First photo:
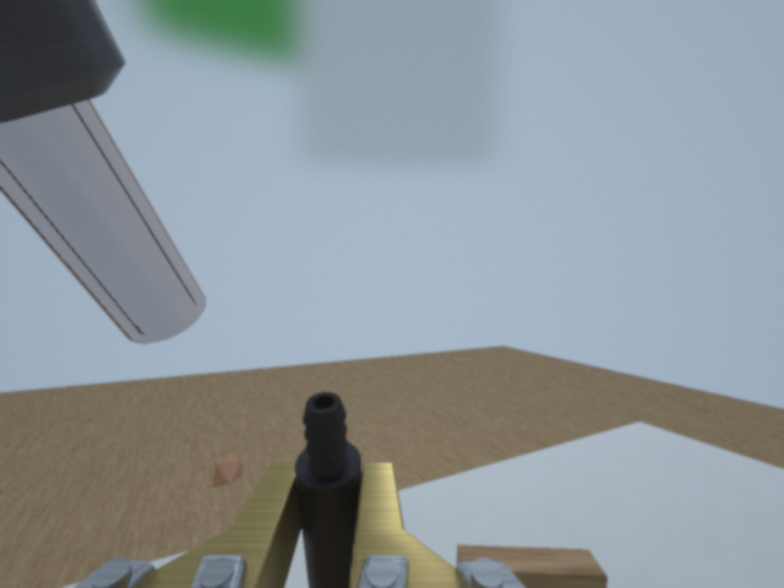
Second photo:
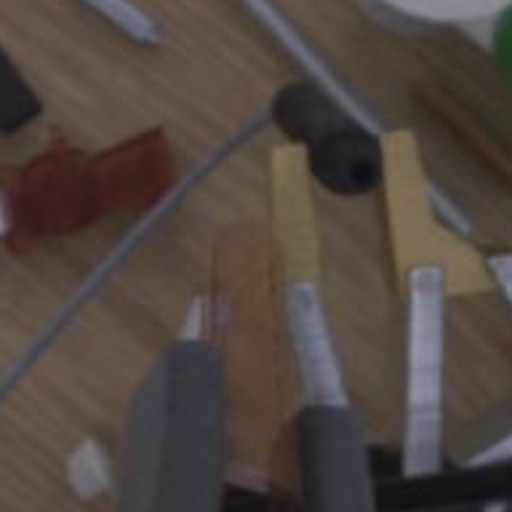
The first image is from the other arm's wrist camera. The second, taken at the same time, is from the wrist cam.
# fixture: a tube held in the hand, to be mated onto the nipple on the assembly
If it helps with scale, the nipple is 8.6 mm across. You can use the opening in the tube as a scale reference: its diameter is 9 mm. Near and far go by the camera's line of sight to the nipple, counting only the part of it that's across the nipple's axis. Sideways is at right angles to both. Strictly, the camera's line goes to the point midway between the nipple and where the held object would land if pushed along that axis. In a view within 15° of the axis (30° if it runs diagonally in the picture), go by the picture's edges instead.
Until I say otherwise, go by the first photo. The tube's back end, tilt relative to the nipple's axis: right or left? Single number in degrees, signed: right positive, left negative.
-13
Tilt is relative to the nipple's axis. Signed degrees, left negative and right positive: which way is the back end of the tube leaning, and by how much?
-13°
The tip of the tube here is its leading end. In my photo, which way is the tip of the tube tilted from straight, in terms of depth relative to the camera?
Away from the camera
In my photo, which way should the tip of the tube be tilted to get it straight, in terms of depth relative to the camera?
Toward the camera
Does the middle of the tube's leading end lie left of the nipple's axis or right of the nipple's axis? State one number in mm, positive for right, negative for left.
-23.0
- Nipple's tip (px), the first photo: (323, 402)
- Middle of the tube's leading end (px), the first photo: (167, 314)
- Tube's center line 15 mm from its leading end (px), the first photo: (110, 235)
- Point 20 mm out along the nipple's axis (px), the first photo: (316, 306)
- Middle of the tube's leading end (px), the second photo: (242, 254)
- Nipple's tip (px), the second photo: (361, 174)
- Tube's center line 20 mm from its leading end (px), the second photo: (244, 343)
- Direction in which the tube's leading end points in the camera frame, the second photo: [0.00, -0.46, 0.89]
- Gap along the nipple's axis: 20.9 mm
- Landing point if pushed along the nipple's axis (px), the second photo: (234, 223)
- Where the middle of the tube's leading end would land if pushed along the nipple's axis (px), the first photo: (191, 421)
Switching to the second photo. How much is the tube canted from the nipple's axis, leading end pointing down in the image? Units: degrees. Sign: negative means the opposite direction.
-22
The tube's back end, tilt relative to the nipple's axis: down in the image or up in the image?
Down
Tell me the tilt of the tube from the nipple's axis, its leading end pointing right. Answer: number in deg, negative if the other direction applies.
3
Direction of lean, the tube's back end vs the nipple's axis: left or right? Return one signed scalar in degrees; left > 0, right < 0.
3
